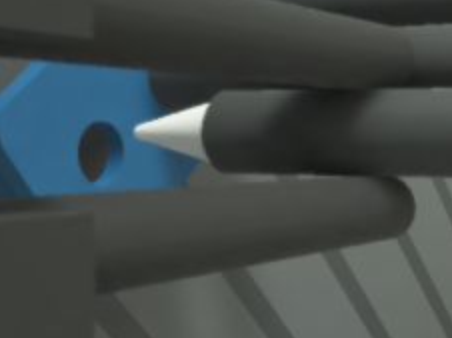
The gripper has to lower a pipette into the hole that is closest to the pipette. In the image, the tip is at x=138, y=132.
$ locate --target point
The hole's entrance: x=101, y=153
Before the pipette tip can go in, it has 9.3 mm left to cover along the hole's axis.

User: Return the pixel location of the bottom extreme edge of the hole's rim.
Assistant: x=101, y=185

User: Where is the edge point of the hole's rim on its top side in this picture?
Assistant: x=101, y=120

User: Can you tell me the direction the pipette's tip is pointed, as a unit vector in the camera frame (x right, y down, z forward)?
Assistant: [-0.95, -0.01, 0.32]

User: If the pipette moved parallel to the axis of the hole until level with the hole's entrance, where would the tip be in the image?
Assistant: x=98, y=132

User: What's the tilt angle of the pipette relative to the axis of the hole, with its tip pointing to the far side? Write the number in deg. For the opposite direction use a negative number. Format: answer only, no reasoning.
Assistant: -3

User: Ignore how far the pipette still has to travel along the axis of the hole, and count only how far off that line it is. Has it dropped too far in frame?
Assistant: No

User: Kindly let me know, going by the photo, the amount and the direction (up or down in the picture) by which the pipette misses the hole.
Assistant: Up, 3.9 mm

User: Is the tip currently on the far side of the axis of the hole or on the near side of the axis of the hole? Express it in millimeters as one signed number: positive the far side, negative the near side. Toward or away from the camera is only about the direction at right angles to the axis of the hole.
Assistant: -0.8
